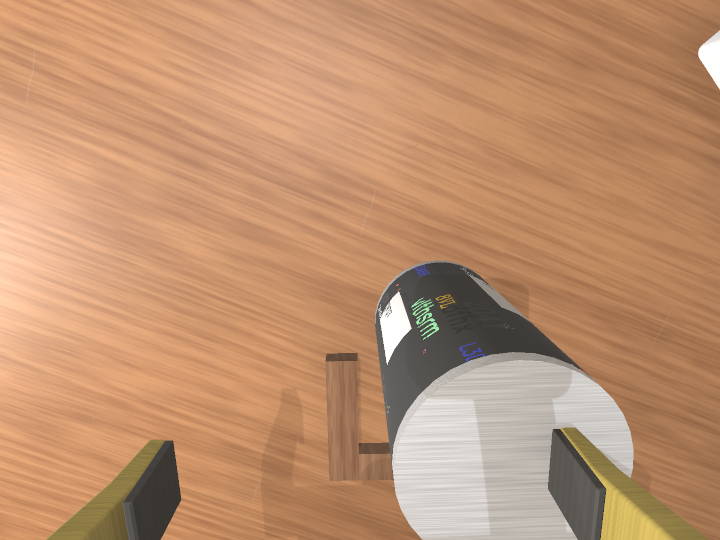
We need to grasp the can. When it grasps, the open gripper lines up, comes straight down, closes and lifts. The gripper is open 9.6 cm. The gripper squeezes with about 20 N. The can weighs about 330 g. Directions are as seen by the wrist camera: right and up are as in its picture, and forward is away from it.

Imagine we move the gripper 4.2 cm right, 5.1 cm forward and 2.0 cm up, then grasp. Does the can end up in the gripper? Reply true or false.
true

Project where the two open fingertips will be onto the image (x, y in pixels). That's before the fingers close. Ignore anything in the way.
(347, 354) and (606, 346)

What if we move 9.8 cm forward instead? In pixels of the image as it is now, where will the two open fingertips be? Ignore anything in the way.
(261, 378) and (463, 372)

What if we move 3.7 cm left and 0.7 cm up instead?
(34, 442) and (406, 431)

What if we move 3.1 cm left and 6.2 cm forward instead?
(162, 400) and (405, 393)

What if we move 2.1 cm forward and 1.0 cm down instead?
(205, 472) and (520, 463)

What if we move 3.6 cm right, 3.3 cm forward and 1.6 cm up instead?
(325, 376) and (615, 368)

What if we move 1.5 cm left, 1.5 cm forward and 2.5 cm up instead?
(147, 360) and (475, 350)

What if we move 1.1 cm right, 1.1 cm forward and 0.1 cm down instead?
(231, 457) and (571, 448)
